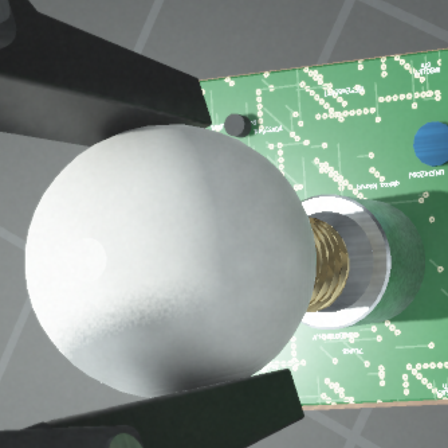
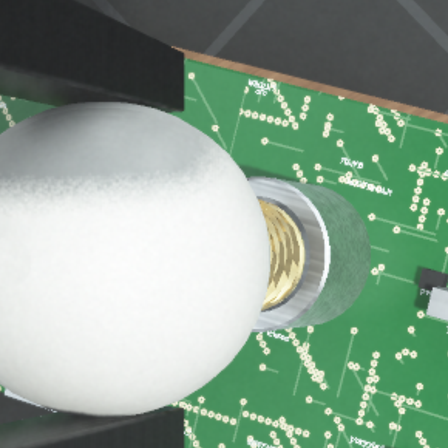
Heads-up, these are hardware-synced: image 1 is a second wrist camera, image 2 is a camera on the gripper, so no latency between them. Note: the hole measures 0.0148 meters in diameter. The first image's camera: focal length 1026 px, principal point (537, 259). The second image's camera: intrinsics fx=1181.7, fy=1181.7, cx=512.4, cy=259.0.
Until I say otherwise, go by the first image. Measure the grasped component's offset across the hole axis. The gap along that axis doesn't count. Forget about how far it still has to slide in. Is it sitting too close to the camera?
No
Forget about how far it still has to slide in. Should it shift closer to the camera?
Yes
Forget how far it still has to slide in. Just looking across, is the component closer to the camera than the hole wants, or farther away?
farther away
